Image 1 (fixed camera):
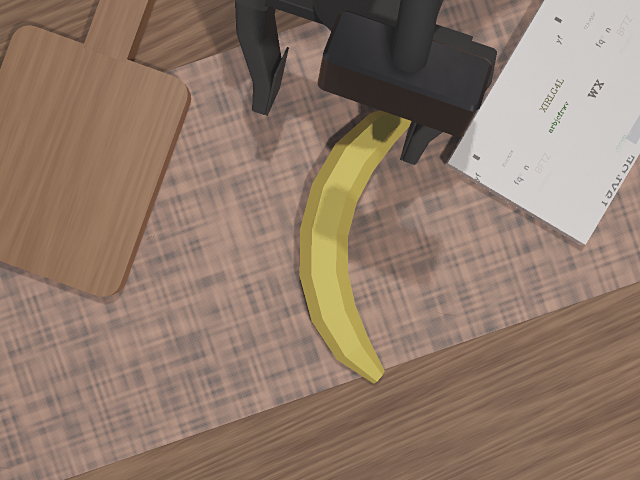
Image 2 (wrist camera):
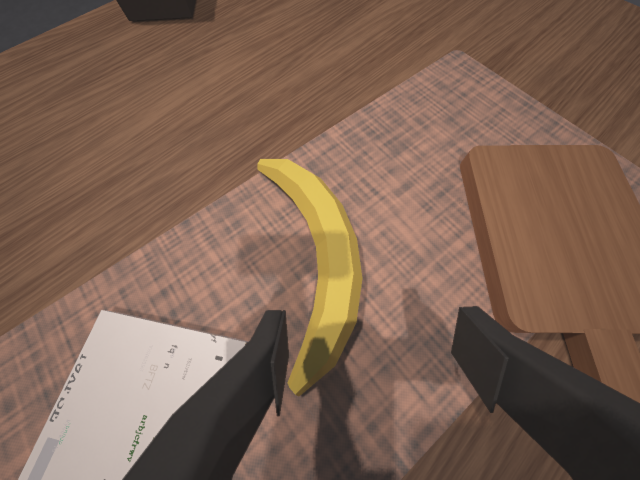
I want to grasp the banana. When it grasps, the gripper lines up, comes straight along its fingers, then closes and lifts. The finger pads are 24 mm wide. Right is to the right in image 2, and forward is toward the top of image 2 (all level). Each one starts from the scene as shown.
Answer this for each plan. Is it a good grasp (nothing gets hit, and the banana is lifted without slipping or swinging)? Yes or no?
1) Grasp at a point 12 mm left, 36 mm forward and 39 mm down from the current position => Yes
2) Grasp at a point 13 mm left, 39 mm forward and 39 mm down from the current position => Yes
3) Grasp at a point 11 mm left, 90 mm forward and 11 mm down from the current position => No
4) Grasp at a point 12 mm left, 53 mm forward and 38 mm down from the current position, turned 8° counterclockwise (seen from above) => Yes
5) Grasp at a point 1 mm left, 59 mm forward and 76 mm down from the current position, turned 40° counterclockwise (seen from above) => No
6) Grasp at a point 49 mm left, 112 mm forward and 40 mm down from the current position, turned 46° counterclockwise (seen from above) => Yes
